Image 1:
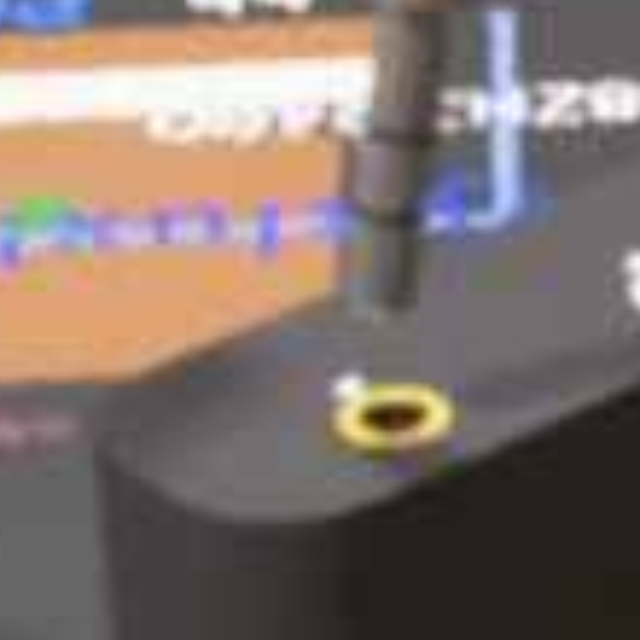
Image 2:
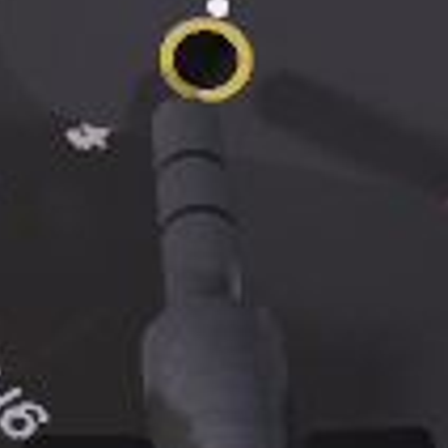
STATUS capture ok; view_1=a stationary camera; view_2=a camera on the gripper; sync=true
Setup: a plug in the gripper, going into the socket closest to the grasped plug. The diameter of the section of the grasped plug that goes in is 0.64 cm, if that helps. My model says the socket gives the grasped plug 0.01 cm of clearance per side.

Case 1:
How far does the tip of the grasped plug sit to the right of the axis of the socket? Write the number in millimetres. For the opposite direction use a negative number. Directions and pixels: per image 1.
-0.8
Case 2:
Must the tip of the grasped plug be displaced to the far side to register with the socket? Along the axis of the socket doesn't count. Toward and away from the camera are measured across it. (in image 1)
yes
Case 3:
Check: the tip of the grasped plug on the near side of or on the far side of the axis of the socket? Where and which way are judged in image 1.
near side
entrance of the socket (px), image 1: (393, 416)
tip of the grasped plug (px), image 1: (377, 305)
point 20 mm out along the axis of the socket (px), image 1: (381, 208)
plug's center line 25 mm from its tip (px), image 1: (413, 37)
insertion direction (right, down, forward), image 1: [0.01, 0.92, 0.40]
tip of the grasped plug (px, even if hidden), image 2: (185, 118)
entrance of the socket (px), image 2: (205, 60)
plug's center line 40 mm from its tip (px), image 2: (223, 444)
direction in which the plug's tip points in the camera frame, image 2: [-0.09, -0.52, 0.85]
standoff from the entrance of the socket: 11.5 mm
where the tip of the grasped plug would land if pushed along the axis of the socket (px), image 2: (191, 61)
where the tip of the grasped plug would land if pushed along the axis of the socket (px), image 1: (385, 424)
